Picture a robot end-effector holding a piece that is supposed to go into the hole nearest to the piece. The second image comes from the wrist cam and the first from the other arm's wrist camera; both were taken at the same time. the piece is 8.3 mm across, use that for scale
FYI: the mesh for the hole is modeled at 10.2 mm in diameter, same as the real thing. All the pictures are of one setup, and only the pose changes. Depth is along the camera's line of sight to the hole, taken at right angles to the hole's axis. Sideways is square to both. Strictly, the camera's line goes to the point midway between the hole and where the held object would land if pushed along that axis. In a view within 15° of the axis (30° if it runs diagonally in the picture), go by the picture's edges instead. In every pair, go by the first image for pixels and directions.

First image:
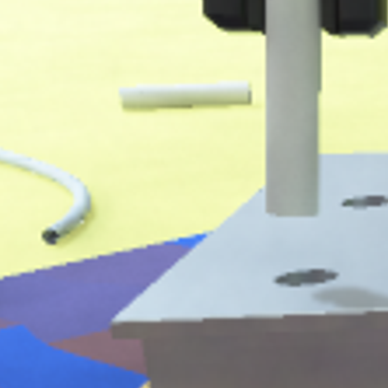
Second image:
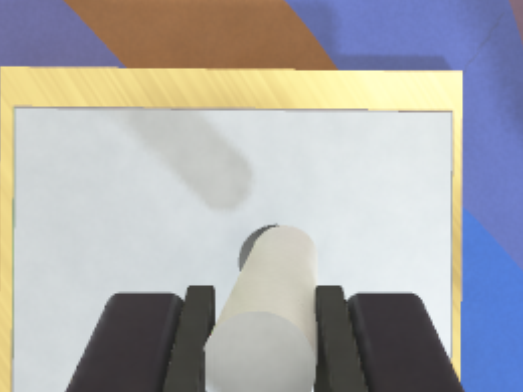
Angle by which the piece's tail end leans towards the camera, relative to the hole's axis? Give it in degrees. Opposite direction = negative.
-1
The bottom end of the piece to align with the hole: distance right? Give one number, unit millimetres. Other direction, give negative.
+0.8

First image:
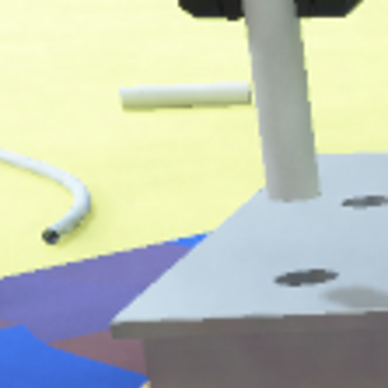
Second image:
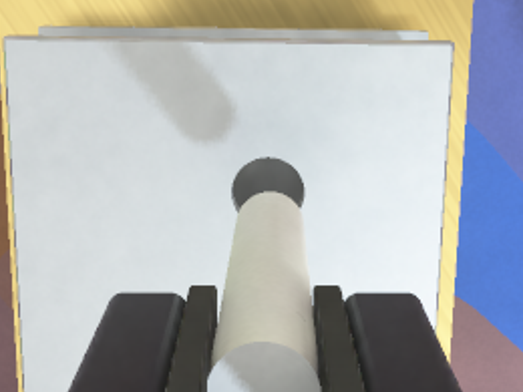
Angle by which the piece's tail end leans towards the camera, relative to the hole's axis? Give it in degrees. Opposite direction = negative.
+1
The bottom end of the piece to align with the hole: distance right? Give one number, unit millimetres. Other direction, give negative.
+0.2

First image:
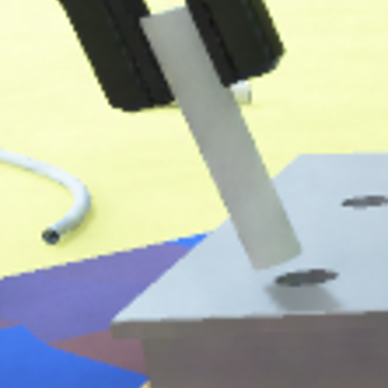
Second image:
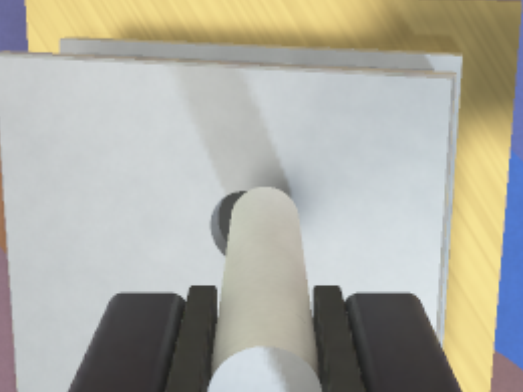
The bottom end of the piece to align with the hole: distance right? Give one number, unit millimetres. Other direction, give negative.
+3.9

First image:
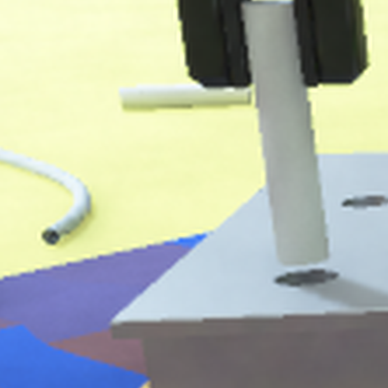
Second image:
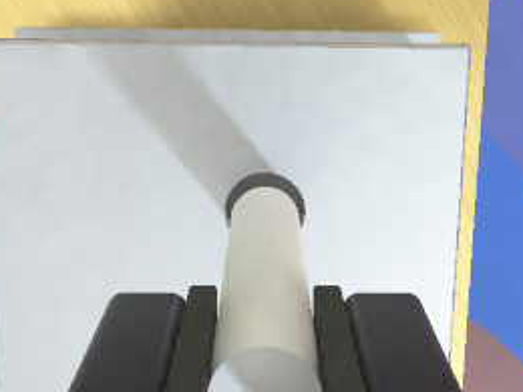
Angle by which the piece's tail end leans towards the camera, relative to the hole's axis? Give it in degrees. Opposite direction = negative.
0
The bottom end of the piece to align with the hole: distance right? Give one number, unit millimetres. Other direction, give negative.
0.0

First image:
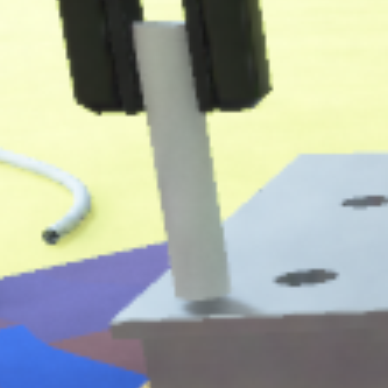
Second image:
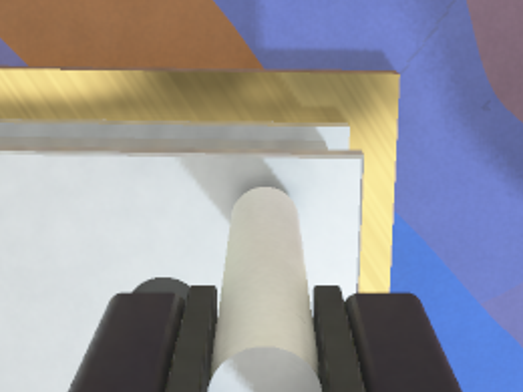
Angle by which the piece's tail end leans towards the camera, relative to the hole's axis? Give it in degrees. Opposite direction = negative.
0
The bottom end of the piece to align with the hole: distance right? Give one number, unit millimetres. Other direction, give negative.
+15.7

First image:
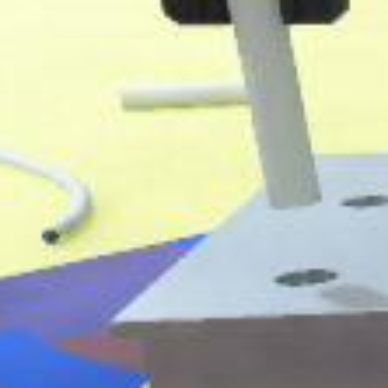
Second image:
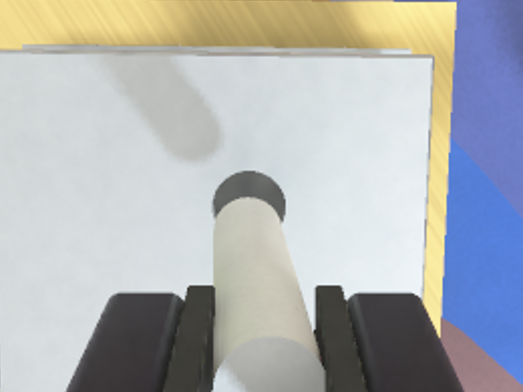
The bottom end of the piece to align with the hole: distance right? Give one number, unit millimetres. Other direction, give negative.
+0.1
